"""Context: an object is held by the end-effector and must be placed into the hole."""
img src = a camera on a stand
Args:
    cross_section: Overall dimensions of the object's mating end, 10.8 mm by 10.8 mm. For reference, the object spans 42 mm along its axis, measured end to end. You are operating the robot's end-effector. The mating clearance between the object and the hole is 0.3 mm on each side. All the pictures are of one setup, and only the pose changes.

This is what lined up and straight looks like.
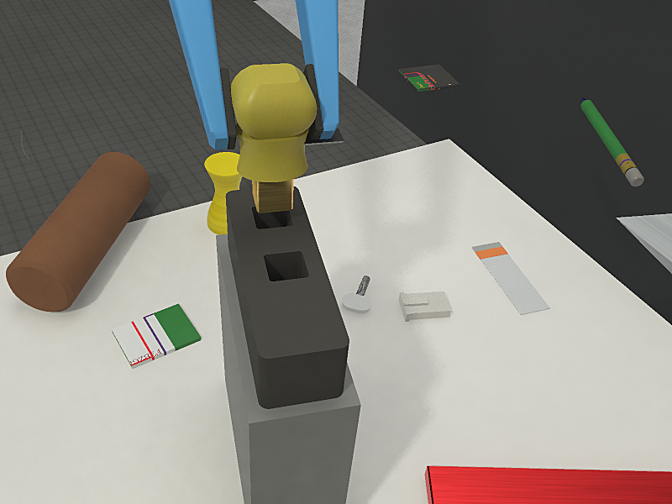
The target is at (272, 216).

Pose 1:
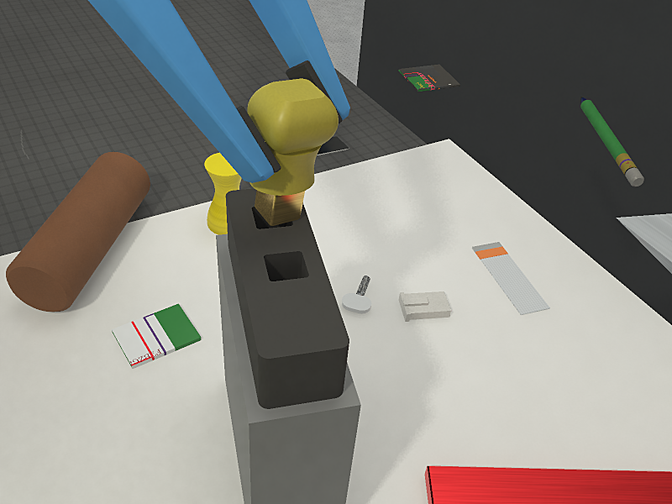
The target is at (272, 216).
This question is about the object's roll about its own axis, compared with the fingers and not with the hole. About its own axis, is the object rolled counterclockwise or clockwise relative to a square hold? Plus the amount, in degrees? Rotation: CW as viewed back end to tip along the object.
clockwise, 17°
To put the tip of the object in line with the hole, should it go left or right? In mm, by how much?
left, 1.5 mm
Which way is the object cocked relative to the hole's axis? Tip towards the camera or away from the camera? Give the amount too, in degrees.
towards, 1°
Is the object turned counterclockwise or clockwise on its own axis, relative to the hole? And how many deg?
counterclockwise, 20°
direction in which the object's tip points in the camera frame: [-0.19, 0.75, 0.63]

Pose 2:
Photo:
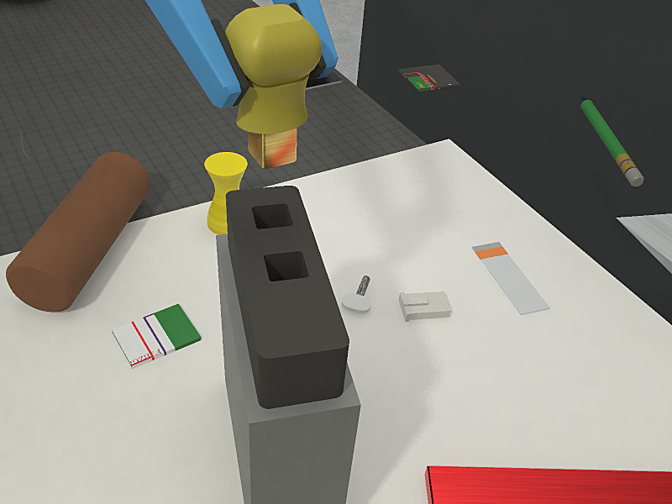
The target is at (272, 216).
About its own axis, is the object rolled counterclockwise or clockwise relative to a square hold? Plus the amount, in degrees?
clockwise, 7°
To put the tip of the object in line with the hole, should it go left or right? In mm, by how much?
right, 0.1 mm
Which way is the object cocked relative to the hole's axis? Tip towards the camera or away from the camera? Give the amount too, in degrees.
0°
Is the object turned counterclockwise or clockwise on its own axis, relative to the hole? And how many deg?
counterclockwise, 16°
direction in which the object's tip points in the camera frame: [-0.07, 0.75, 0.66]

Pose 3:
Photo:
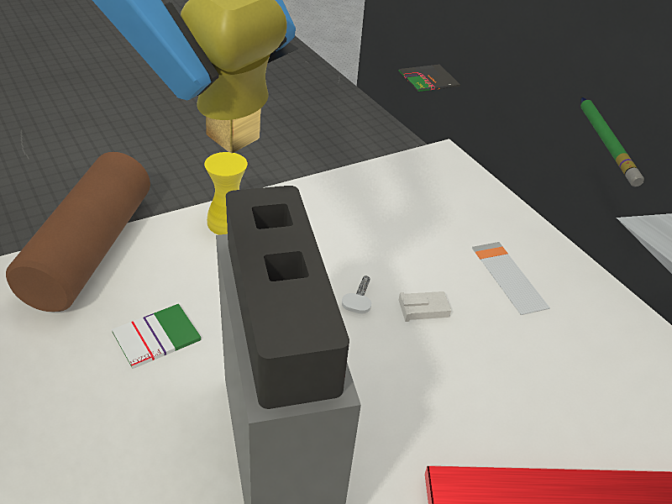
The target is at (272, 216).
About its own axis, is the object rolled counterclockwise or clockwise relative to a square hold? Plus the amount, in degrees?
clockwise, 4°
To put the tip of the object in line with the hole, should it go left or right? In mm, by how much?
right, 11.1 mm
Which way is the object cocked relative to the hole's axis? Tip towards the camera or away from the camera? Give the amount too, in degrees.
away, 8°
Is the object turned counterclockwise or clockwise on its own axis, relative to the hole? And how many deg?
counterclockwise, 34°
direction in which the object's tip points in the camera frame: [-0.12, 0.66, 0.75]

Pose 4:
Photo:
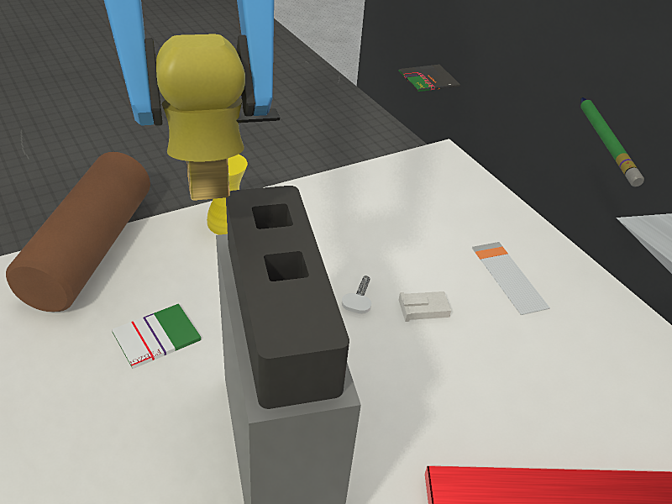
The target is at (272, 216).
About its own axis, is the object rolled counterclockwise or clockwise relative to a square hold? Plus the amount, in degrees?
0°
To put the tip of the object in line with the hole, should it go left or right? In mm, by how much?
right, 18.4 mm
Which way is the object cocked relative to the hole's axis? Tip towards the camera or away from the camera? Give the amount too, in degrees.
towards, 9°
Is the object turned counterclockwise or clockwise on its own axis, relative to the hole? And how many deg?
0°
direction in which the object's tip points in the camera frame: [-0.04, 0.84, 0.54]

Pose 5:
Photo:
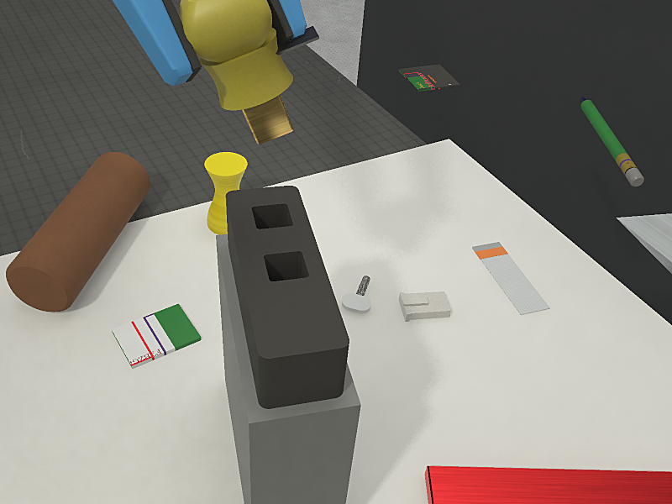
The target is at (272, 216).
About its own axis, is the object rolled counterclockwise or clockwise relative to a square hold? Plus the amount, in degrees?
clockwise, 22°
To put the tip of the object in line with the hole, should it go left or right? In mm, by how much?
0.0 mm
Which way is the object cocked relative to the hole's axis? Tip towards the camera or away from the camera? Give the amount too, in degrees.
away, 2°
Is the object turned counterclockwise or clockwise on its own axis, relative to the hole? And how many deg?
0°
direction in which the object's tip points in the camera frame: [0.28, 0.68, 0.68]

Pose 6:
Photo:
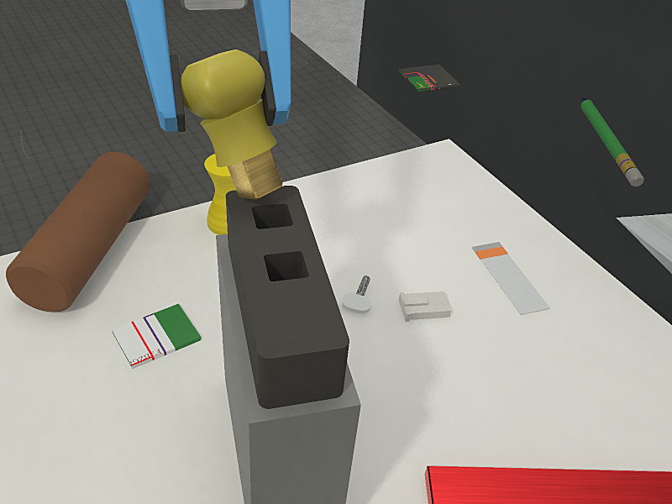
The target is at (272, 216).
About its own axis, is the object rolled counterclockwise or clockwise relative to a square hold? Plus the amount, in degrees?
counterclockwise, 27°
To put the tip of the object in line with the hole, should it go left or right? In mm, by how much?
right, 3.4 mm
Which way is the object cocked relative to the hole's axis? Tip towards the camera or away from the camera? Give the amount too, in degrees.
towards, 20°
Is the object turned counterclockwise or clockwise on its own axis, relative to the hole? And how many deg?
counterclockwise, 30°
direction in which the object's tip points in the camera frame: [0.29, 0.88, 0.38]
